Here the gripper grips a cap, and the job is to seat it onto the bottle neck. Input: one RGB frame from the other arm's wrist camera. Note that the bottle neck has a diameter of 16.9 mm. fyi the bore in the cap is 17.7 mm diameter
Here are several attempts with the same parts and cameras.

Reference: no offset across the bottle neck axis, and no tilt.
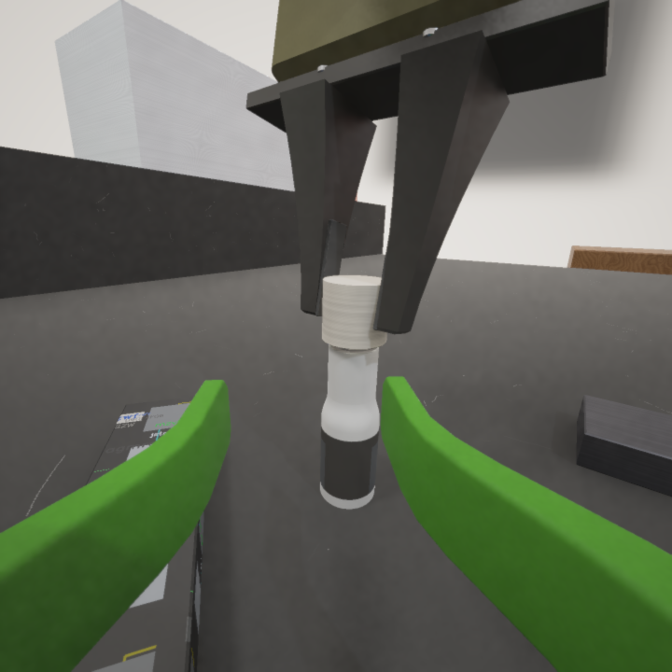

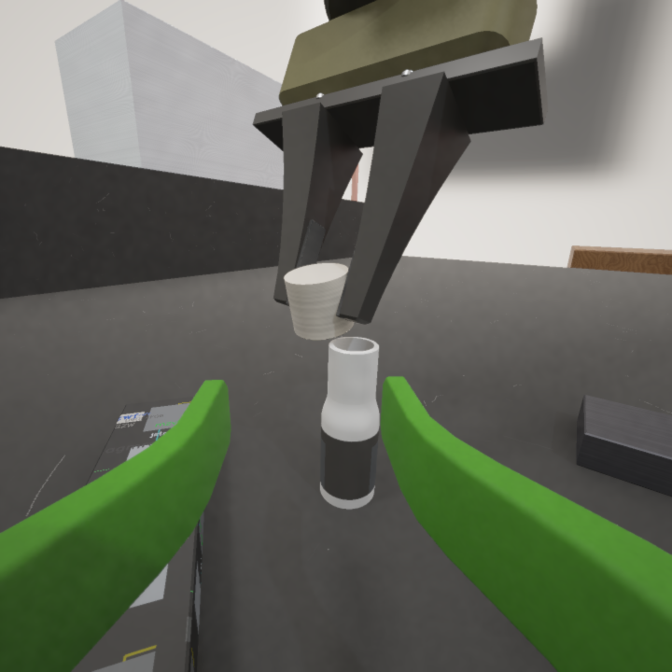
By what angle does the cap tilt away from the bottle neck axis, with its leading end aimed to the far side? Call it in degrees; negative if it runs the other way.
10

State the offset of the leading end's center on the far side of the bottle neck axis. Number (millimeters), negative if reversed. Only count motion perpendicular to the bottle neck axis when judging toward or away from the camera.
8.8

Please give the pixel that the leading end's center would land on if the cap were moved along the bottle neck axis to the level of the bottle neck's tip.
(324, 335)

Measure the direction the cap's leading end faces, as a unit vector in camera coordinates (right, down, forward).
[0.12, 0.89, 0.45]

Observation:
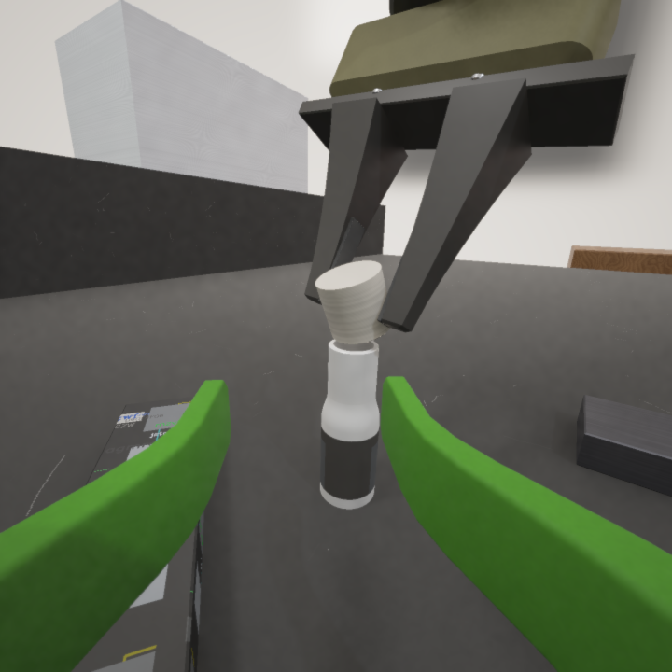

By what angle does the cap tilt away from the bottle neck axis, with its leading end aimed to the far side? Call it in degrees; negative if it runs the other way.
13

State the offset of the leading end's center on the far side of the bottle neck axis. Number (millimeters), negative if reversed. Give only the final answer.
4.4

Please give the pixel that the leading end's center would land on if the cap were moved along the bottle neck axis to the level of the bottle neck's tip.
(361, 340)

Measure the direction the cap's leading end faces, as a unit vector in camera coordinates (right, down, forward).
[0.27, 0.85, 0.46]

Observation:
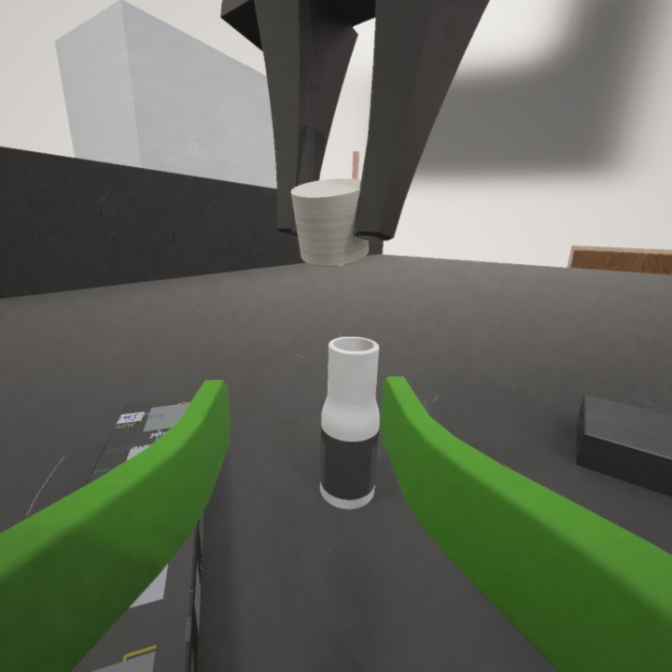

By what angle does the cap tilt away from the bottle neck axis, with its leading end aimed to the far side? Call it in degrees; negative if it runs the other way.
18

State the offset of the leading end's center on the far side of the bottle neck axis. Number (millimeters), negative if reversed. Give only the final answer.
2.0

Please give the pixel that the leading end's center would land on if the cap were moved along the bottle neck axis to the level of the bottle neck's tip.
(332, 341)

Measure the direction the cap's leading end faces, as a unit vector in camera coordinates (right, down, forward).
[0.10, 0.82, 0.56]

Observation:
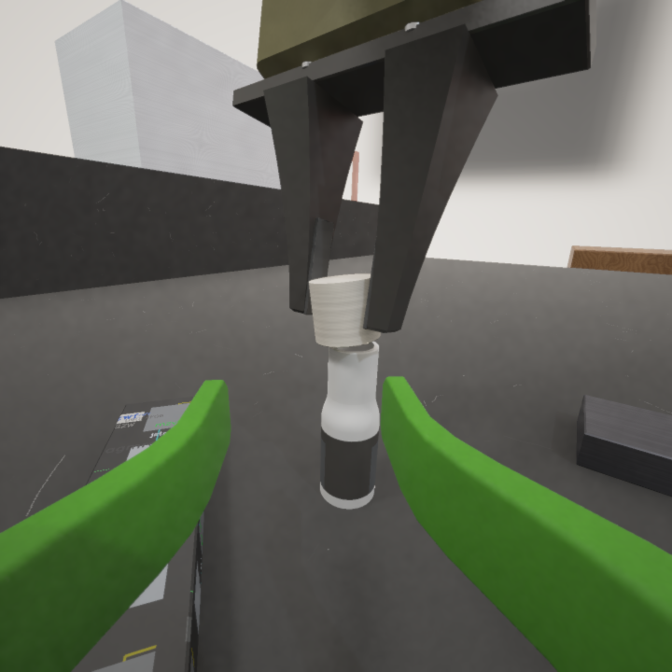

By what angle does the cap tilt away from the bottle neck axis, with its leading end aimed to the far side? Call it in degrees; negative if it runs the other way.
-2

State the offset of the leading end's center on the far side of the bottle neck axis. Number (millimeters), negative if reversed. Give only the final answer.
-0.5

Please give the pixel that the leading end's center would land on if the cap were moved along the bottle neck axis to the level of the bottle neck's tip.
(347, 344)

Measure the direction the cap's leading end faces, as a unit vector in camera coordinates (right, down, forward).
[0.10, 0.96, 0.24]

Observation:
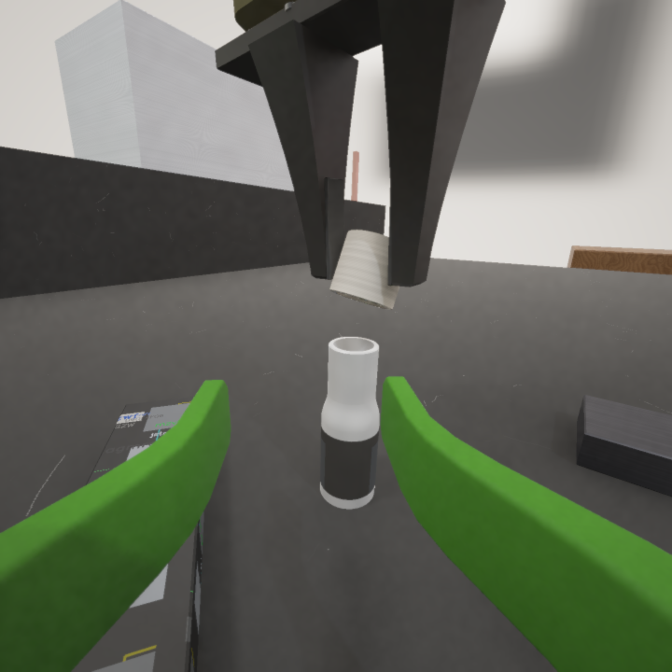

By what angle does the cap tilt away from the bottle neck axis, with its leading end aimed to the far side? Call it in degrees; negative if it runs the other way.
-15

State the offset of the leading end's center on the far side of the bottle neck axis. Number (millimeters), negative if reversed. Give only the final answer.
2.0

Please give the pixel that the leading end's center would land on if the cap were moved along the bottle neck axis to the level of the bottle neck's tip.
(358, 342)

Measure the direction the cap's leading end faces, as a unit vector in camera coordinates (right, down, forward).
[-0.30, 0.95, 0.05]

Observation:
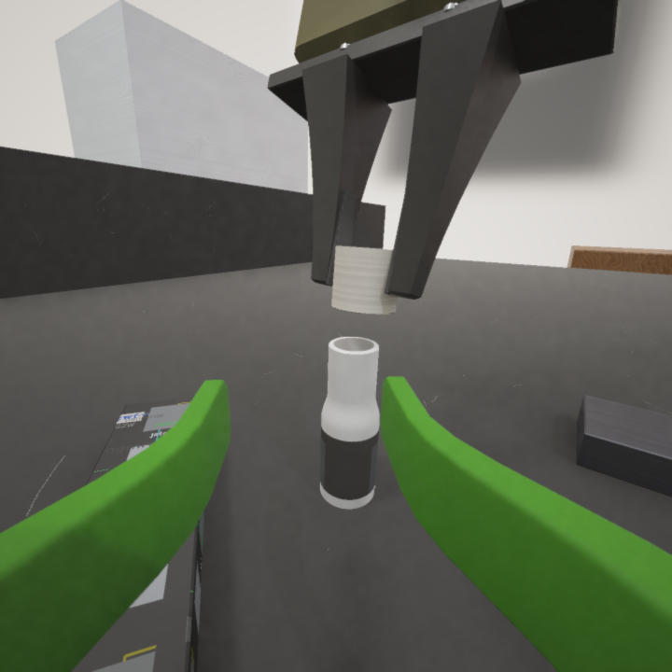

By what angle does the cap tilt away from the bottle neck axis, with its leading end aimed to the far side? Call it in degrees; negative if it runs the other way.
-4

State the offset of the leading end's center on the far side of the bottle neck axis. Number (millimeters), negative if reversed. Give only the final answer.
4.0

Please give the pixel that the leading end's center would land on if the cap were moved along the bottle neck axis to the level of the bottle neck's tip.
(361, 340)

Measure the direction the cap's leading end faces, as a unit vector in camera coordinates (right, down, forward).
[-0.07, 0.97, 0.22]

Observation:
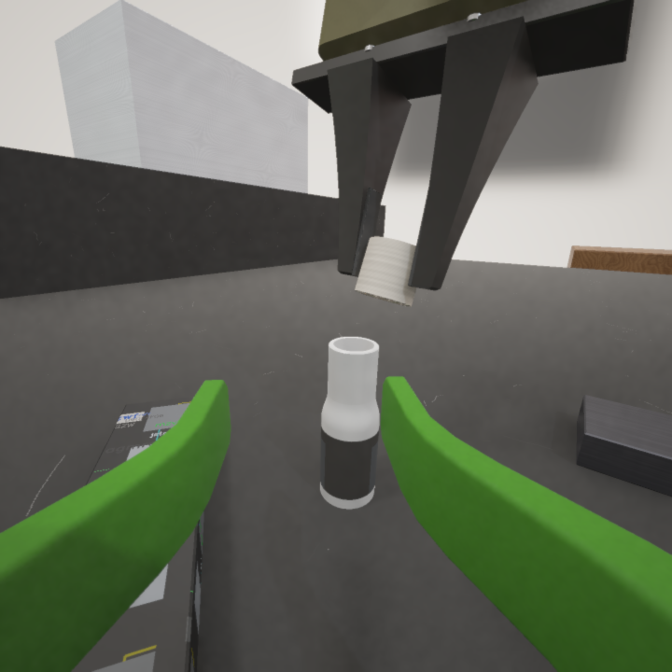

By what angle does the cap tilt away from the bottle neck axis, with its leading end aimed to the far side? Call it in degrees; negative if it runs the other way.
-13

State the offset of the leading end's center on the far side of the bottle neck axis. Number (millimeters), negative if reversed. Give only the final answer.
16.3

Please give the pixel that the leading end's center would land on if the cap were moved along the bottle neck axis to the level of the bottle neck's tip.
(380, 331)

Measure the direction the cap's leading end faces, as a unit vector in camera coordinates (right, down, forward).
[-0.28, 0.96, 0.08]
